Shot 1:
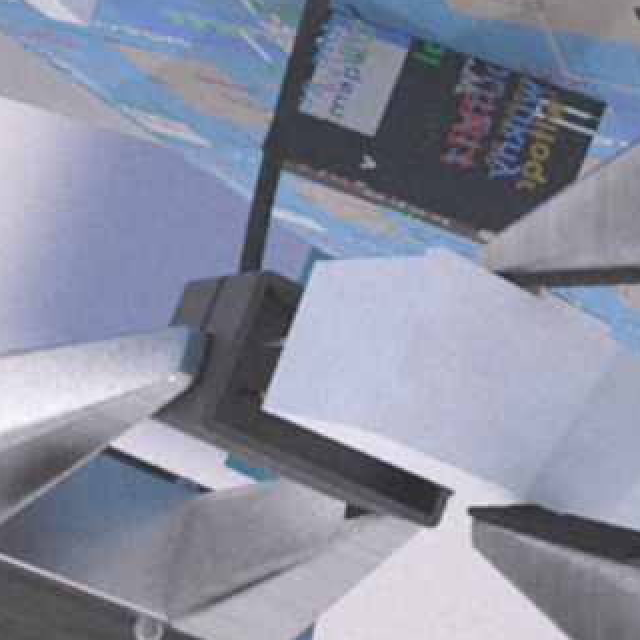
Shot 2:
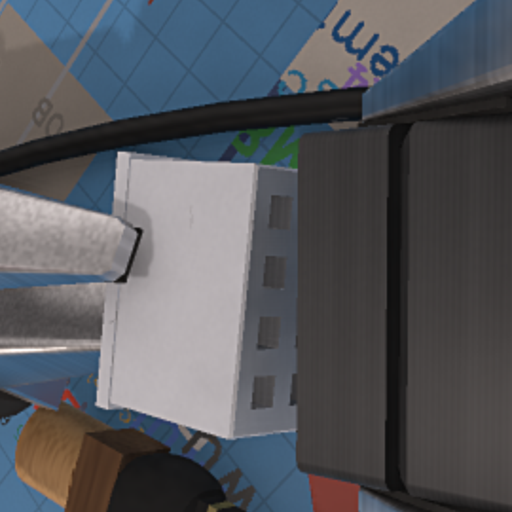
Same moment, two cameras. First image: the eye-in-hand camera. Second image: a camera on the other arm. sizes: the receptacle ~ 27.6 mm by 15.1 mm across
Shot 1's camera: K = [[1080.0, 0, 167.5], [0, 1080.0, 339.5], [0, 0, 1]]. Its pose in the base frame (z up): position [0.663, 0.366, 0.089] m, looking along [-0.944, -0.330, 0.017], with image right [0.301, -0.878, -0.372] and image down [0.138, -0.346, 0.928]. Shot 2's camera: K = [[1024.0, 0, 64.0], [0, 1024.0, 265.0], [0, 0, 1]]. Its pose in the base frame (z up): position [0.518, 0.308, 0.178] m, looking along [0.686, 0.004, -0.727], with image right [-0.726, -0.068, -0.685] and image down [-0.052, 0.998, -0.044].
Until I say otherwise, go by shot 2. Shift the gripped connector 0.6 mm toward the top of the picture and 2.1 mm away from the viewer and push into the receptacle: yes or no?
No. That move goes the wrong way. Tilt the gripped connector's back end 5 degrees toward the bottom of the picture, pivoting on its leading end. Twist it 2 degrees clockwise, as seen from its back end. Shift the gripped connector 0.6 mm toward the top of the picture and 2.1 mm toward the viewer. Then push it straight in.

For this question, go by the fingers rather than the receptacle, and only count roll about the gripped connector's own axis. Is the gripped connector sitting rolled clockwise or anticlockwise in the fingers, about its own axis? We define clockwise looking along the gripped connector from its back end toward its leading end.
Clockwise
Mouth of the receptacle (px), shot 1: (352, 402)
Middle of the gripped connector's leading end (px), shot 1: (400, 386)
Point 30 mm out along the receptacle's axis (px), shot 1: (537, 426)
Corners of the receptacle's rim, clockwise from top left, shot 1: (268, 281), (480, 388), (431, 517), (212, 419)
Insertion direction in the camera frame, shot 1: [-0.32, -0.01, 0.95]
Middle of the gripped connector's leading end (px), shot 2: (291, 303)
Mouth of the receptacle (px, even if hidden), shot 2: (356, 300)
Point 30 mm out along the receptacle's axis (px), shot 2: (135, 288)
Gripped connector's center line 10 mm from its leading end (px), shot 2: (217, 291)
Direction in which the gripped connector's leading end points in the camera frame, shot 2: [0.63, 0.10, -0.77]
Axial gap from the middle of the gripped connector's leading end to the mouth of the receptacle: 9.2 mm
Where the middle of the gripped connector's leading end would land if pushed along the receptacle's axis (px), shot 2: (369, 307)
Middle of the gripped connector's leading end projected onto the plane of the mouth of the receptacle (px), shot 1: (353, 381)

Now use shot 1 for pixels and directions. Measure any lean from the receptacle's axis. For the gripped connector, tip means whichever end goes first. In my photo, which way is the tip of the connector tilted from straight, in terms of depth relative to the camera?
Toward the camera
